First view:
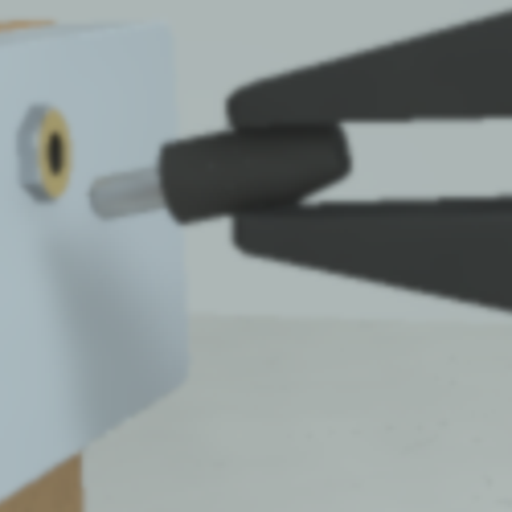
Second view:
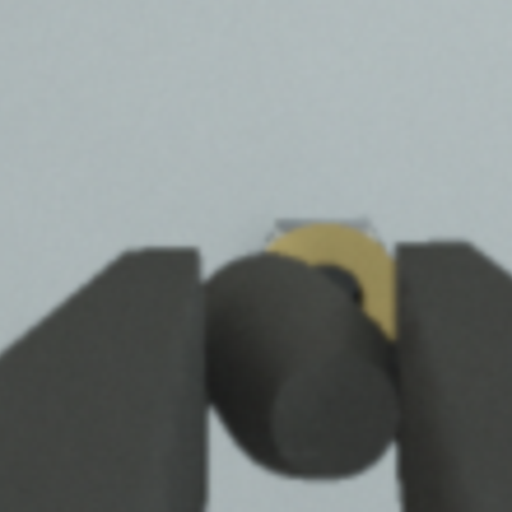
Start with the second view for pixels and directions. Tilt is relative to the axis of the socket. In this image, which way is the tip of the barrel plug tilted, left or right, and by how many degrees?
Left, 10 degrees
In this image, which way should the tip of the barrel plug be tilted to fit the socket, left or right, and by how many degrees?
Right, 10 degrees
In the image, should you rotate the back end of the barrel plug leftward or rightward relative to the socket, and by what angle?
Leftward, 10°
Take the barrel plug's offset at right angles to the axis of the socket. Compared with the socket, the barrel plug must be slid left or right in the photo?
Right
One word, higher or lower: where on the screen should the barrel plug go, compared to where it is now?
lower
